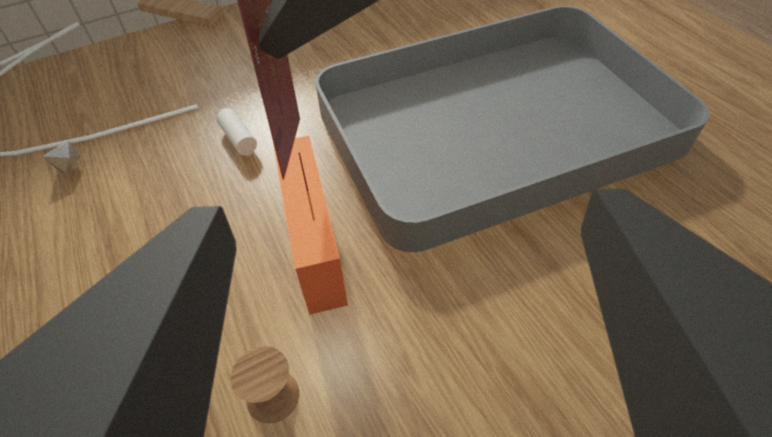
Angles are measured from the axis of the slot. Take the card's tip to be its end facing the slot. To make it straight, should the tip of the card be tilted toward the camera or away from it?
The tip should be tilted 9° away from the camera.
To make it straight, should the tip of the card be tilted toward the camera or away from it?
The tip should be tilted 9° away from the camera.
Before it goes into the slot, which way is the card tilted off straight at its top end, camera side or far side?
Far side
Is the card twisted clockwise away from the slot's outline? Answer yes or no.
Yes
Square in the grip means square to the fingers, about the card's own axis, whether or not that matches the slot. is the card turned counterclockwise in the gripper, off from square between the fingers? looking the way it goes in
no
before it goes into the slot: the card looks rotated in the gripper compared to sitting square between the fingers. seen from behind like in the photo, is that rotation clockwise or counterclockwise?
clockwise
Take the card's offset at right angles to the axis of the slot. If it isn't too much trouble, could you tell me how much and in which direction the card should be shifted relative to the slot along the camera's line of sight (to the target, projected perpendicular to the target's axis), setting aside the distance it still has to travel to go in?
3.7 mm away from the camera
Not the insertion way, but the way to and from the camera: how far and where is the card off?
3.7 mm too close to the camera
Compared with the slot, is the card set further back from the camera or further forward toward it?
Further forward
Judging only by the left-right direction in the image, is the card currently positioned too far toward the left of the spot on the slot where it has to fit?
Yes
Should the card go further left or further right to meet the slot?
right
